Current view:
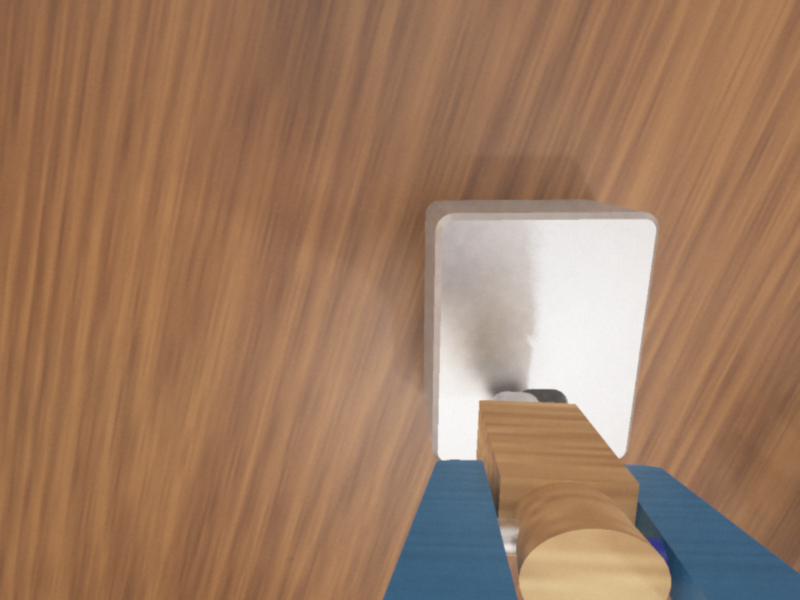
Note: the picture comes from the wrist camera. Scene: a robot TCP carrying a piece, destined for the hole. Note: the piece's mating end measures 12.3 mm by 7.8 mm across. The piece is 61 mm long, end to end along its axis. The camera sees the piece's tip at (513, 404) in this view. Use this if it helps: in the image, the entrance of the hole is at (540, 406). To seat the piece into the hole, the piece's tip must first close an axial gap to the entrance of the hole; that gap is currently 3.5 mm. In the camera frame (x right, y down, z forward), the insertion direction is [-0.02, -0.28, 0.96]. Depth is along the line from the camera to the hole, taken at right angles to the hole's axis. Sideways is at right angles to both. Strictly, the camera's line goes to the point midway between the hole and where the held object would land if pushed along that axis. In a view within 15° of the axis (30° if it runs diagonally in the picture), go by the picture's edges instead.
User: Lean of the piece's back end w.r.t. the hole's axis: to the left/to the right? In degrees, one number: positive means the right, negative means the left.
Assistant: 0
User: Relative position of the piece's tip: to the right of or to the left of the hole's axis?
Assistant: Left
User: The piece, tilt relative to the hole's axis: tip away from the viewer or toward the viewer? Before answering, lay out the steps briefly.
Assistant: If it were straight, the piece would be seen about 31° from end-on
It's seen about 23° from end-on
Its back end leans 31 - 23 = 8° toward the viewer, so its tip points away from the viewer
So: Away
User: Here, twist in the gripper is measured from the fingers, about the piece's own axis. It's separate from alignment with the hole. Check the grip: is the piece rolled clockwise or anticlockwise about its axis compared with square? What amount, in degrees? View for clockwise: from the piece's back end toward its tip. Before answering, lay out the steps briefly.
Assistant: Across its tip, its midline runs from (492, 403) to (534, 405)
Square in the fingers, that would run from (492, 404) to (534, 405)
So it's rolled about 0°
So: 0 deg
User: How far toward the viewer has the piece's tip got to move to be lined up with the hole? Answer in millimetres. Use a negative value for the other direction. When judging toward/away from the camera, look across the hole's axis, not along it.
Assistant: -6.0
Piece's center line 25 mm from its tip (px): (534, 451)
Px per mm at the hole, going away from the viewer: 3.5
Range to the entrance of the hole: 13.6 cm
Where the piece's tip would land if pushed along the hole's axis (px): (510, 398)
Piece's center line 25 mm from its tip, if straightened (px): (542, 464)
